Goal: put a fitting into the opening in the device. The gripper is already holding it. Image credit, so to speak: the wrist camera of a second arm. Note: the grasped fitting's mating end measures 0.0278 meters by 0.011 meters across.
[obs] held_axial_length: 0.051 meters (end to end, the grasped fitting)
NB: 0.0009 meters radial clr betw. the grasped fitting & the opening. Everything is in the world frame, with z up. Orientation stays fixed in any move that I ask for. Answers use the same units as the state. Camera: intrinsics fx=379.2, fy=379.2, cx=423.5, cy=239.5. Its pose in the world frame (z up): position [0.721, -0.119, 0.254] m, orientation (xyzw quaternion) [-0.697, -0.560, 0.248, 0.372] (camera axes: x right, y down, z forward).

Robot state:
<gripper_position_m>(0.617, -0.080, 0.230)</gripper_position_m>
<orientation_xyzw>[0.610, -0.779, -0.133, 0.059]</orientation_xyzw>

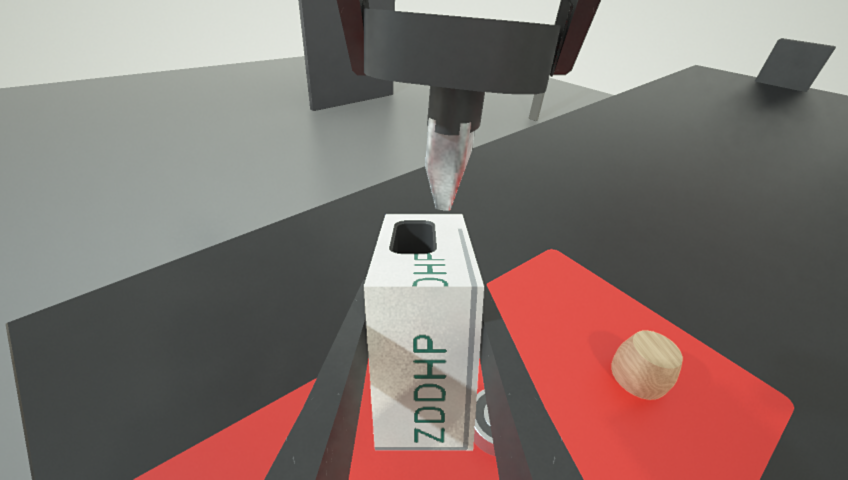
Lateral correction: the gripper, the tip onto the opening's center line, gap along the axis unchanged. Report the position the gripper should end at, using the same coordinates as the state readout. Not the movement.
(0.613, -0.090, 0.229)
